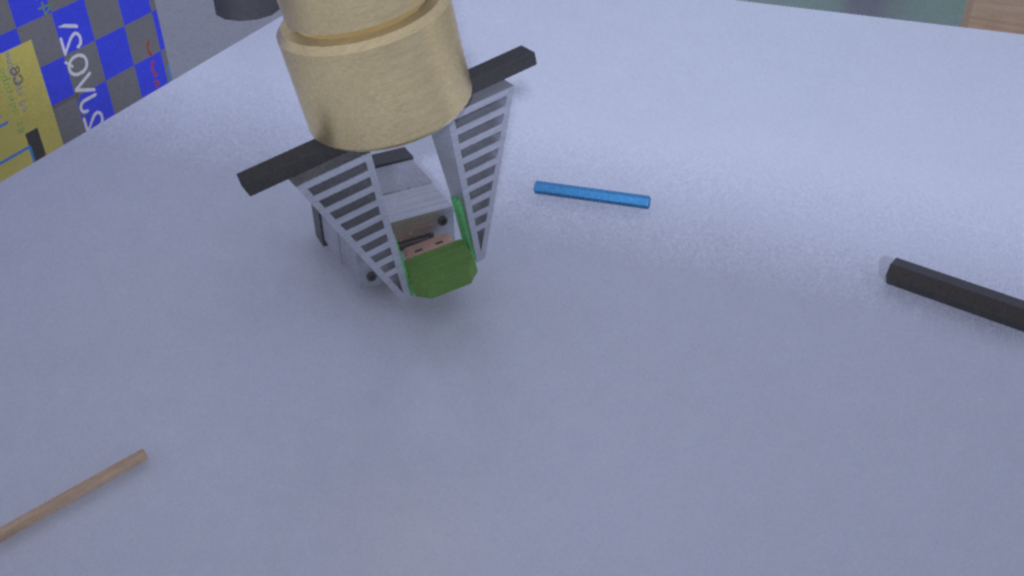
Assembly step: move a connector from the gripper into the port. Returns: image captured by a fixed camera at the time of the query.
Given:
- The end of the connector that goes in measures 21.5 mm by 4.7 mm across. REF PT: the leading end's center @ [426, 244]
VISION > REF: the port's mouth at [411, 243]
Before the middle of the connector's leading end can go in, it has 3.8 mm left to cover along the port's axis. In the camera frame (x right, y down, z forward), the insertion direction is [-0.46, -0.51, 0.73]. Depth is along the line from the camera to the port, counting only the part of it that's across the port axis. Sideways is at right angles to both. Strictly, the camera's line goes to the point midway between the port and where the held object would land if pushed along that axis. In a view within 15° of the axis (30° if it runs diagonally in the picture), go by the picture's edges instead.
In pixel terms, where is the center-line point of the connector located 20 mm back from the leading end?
[441, 270]

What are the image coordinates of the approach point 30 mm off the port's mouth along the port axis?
[439, 278]

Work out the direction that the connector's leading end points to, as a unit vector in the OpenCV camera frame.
[-0.37, -0.57, 0.73]

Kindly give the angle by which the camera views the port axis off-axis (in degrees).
37

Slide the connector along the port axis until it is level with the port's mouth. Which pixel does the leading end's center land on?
[423, 240]

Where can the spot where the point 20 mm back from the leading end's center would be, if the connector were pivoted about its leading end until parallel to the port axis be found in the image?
[445, 267]

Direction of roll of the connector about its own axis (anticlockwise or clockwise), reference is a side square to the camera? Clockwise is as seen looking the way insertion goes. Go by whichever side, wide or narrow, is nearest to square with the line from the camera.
Clockwise

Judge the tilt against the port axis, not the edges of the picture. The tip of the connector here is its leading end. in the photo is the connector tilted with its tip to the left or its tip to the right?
right

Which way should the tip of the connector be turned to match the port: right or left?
Left

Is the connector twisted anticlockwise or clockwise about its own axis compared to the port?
Anticlockwise

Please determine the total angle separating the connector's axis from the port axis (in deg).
6
